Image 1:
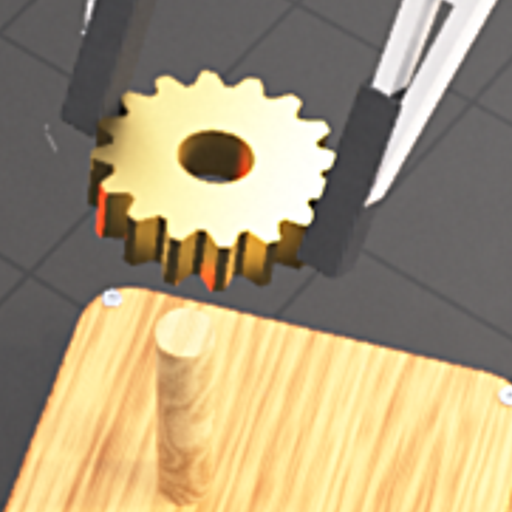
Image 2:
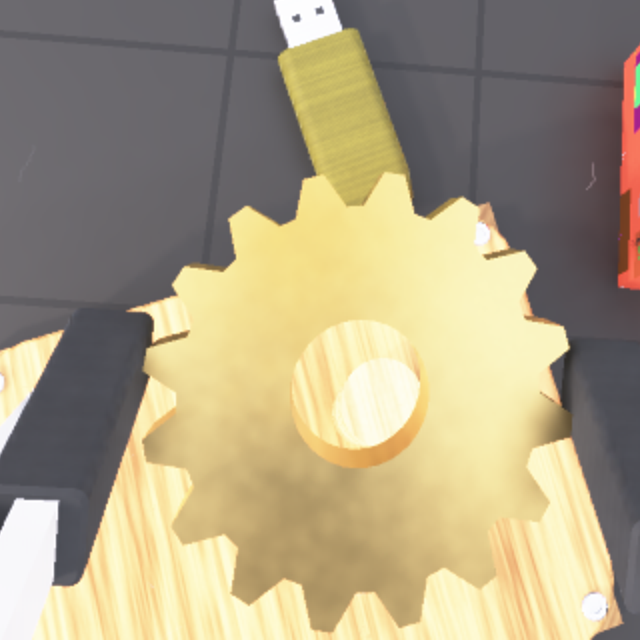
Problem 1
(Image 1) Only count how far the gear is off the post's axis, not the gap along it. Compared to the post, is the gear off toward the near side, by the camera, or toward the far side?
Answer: Toward the near side, 3.9 mm.

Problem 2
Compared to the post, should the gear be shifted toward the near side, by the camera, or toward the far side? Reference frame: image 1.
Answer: Toward the far side, 3.9 mm.

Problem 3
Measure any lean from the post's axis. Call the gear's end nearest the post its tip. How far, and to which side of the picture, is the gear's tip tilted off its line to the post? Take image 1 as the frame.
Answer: 4.8° to the left

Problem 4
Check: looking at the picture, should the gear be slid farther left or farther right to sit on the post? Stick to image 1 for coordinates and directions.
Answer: Farther left

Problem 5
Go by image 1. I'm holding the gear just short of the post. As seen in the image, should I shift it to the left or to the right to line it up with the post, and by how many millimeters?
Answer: To the left, 4.2 mm

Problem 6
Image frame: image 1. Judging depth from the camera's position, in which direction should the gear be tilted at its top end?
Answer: Toward the camera's position
